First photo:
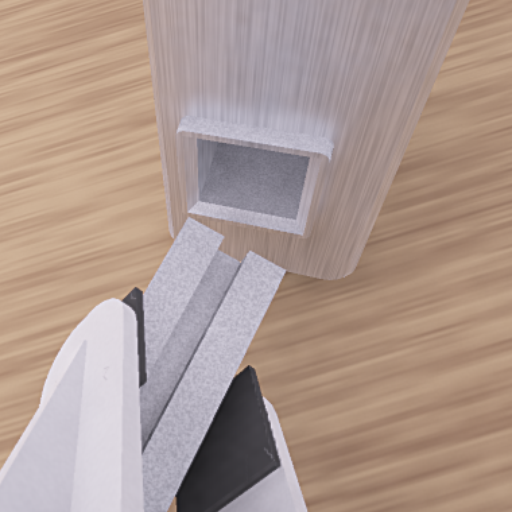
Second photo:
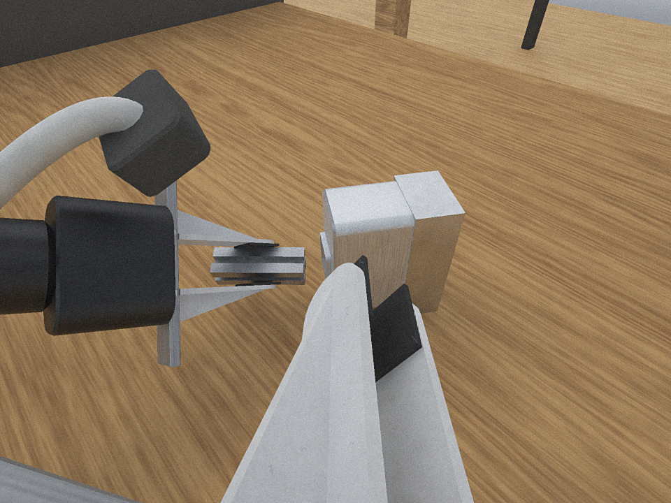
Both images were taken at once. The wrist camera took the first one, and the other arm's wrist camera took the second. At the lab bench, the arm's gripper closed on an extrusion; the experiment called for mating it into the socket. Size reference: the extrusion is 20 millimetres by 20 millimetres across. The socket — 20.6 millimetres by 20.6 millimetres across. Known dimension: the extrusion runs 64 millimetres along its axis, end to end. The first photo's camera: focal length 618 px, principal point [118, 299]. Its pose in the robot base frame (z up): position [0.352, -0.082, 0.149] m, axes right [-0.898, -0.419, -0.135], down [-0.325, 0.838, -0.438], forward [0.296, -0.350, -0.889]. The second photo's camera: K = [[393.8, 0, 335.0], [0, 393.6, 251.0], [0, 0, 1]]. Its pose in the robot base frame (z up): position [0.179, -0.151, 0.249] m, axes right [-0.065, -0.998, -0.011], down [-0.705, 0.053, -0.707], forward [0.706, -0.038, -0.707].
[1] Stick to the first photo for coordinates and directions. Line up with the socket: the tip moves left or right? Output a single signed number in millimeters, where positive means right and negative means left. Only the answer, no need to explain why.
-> 0
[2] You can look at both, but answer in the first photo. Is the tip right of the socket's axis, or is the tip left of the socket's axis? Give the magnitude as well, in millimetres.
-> 0 mm
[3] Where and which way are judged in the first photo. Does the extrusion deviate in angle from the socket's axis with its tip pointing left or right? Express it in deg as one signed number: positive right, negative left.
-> 11
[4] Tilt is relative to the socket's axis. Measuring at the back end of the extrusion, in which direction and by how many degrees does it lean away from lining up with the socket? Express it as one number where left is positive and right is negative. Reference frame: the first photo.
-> +11°
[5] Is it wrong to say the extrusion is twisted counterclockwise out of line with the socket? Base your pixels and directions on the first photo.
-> Yes
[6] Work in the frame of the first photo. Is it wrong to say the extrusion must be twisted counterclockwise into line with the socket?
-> No
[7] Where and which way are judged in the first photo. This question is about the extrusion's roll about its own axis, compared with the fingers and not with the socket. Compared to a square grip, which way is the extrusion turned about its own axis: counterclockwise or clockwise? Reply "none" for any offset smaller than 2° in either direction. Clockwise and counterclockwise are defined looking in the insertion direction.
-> Counterclockwise
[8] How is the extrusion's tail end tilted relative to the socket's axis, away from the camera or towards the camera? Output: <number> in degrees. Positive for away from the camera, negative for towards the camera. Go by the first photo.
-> 1
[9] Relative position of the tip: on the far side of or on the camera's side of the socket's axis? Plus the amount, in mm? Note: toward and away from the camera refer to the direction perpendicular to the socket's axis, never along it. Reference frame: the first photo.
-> Far side, 7 mm
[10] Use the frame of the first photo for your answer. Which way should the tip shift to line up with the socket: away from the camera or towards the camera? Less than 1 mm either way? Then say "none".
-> Towards
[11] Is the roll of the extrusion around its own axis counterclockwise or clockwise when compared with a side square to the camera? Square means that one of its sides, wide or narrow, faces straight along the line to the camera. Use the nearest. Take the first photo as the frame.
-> Clockwise
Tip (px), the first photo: [222, 264]
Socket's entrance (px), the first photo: [246, 188]
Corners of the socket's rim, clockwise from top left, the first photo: [193, 144], [308, 164], [294, 228], [196, 208]
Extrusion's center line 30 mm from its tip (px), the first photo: [151, 396]
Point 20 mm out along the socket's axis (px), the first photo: [220, 277]
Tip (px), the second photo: [304, 266]
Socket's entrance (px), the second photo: [323, 258]
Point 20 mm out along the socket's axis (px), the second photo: [295, 262]
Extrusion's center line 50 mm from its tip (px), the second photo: [235, 266]
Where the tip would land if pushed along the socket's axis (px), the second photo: [323, 263]
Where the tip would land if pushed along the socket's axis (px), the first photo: [238, 208]
